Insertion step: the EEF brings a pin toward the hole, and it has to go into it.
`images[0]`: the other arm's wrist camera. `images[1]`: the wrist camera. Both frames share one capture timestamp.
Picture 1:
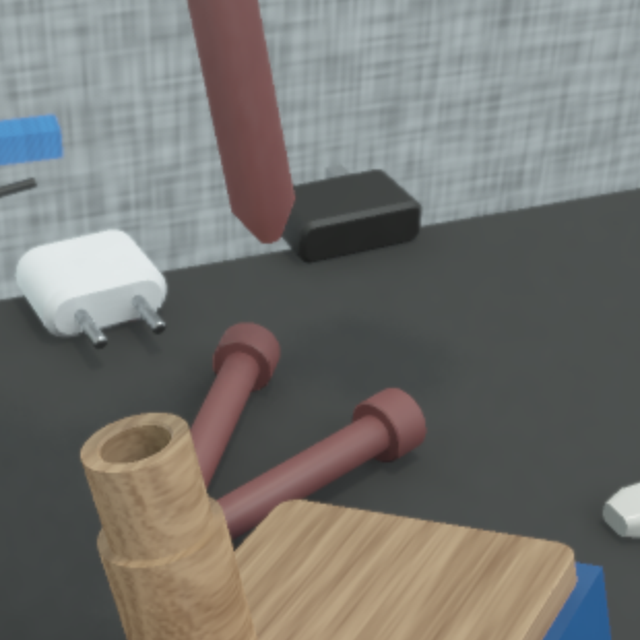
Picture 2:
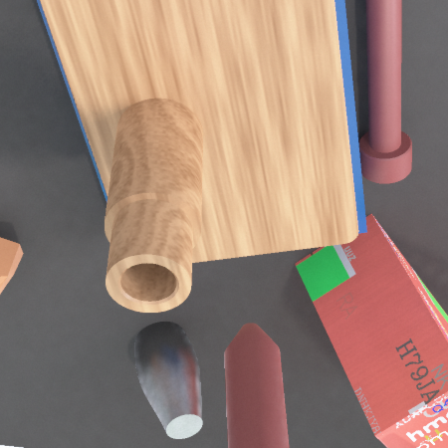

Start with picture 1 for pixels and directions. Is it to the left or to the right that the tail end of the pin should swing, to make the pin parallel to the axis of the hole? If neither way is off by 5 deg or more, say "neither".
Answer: neither

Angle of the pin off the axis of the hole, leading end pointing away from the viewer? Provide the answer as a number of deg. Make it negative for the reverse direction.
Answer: 1

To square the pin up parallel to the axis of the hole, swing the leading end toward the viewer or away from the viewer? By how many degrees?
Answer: toward, 1 deg

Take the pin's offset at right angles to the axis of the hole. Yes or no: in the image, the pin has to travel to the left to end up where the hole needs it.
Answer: Yes

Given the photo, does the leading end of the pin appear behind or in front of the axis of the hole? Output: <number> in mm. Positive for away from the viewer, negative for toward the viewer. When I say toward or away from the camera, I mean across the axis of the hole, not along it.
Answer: -4

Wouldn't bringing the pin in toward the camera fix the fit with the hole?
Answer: No
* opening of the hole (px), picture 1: (134, 441)
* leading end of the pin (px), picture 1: (270, 239)
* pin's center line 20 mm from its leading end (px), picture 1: (247, 123)
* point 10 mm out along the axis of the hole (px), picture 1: (120, 393)
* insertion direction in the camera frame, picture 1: [0.23, 0.86, 0.45]
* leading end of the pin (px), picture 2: (250, 328)
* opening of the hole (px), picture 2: (148, 284)
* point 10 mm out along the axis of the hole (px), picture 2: (146, 316)
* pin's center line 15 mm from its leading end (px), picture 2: (254, 391)
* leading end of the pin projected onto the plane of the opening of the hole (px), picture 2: (247, 216)
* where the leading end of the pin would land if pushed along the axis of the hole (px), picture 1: (307, 406)

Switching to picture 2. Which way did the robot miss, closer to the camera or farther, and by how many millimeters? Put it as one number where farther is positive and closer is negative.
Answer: -22 mm

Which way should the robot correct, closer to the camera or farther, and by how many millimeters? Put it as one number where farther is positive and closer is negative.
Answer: +22 mm
